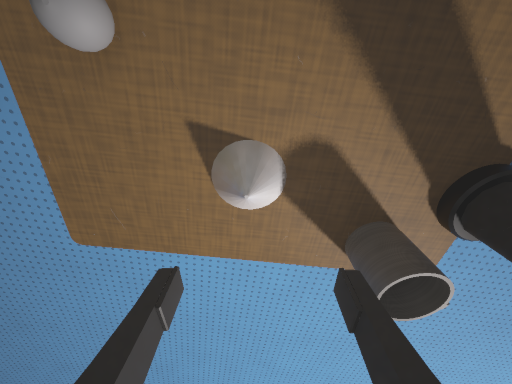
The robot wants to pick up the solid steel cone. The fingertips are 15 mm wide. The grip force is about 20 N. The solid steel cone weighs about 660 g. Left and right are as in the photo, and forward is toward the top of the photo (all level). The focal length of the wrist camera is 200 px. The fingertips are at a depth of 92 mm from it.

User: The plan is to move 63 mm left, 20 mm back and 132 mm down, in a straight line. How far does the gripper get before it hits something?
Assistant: About 107 mm

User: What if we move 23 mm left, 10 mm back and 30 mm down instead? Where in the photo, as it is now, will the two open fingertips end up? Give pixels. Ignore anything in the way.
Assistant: (164, 246) and (278, 247)

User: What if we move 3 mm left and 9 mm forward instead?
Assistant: (172, 263) and (332, 265)

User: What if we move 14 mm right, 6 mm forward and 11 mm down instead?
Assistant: (216, 251) and (359, 252)

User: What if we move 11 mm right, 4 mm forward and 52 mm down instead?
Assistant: (223, 210) and (327, 210)

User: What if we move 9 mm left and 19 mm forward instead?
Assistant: (152, 246) and (321, 247)

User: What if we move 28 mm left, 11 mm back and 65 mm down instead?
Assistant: (178, 217) and (268, 218)

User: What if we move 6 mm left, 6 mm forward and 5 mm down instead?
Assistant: (171, 258) and (321, 259)

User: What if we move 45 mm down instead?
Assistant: (205, 221) and (312, 221)
